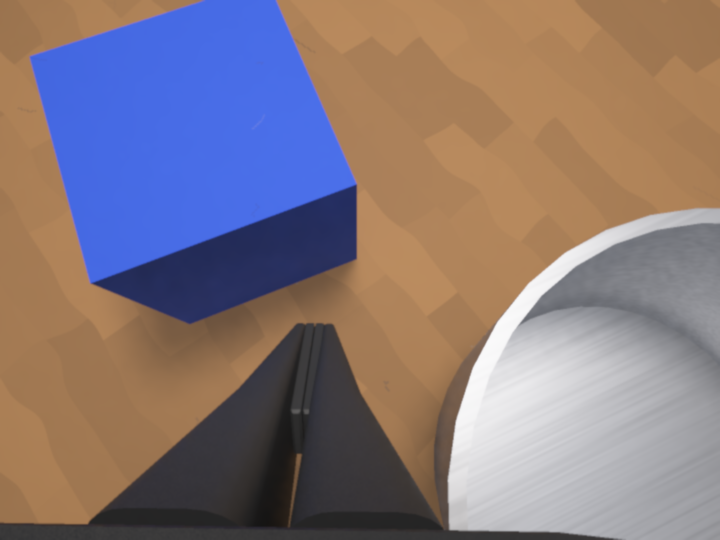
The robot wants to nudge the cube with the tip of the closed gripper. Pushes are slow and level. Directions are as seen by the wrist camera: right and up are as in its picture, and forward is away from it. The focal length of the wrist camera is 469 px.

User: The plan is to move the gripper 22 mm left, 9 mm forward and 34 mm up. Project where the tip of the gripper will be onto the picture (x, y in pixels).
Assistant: (234, 200)

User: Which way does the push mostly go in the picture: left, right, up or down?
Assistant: up

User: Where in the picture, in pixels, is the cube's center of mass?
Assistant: (223, 176)

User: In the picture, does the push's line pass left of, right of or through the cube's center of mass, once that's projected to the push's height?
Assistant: Through it

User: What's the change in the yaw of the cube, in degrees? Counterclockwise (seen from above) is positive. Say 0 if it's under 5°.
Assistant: 0

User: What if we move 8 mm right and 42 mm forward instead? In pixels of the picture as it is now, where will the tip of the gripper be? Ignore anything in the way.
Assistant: (354, 322)

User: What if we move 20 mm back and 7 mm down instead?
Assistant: (306, 392)

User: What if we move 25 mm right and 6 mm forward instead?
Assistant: (420, 339)
